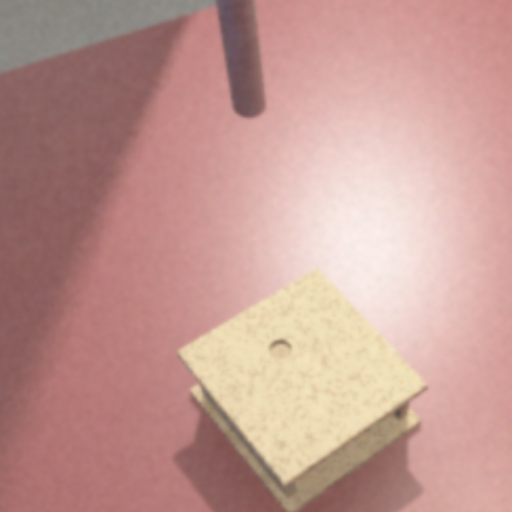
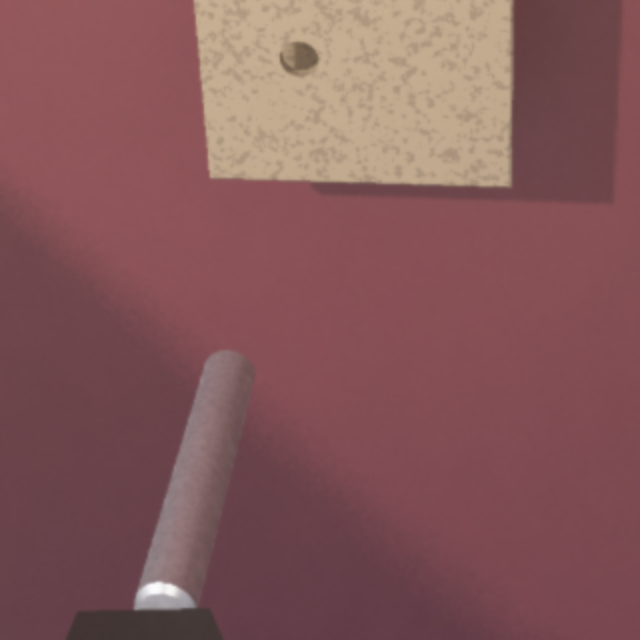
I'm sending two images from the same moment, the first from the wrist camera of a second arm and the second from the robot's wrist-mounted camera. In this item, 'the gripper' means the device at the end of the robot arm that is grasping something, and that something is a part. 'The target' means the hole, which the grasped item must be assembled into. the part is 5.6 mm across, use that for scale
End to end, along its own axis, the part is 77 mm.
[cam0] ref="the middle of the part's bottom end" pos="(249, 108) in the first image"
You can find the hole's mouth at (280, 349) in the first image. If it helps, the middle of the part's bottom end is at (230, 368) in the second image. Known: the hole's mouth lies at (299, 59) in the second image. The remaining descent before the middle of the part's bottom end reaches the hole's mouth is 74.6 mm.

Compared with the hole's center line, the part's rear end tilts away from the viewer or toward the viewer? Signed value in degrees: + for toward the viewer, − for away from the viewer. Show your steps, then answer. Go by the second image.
Leading end at (230, 368)
30 mm back along its center line: (175, 572)
If it were straight, that would be at (175, 572)
The difference has a component of 0.0 px away from the viewer
At about 7.87 px/mm, that's 0.0 / 7.87 = 0.0 mm
Its rear end leans asin(0.0 / 30) = 0° that way
Answer: 0
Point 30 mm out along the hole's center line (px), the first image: (269, 273)
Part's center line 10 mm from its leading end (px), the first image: (242, 52)
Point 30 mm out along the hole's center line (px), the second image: (270, 157)
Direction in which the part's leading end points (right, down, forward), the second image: [0.21, -0.43, 0.88]
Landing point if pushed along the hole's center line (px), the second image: (313, 64)
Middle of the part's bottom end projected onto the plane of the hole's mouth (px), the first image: (282, 356)

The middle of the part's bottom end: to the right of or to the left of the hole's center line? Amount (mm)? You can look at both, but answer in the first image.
Right, 0.4 mm

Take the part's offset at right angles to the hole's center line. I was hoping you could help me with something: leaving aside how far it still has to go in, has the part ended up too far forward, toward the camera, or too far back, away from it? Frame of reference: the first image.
forward

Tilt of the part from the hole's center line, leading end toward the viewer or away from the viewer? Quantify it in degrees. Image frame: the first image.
0°
